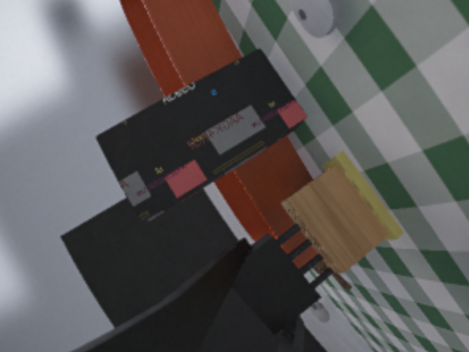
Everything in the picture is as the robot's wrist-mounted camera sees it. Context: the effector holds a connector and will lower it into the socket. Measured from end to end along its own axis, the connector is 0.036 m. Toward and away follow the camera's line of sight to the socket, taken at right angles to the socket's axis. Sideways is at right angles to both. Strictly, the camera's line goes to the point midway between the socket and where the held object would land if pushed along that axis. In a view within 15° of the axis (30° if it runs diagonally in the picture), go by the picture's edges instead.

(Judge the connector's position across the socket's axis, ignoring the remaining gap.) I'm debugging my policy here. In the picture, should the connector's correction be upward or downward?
Upward
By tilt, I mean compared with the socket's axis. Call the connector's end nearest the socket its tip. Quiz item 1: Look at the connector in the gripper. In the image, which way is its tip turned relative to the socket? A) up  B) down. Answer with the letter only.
A
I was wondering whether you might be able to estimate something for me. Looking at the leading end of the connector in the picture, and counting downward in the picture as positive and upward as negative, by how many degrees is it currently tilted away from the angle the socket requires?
-2°
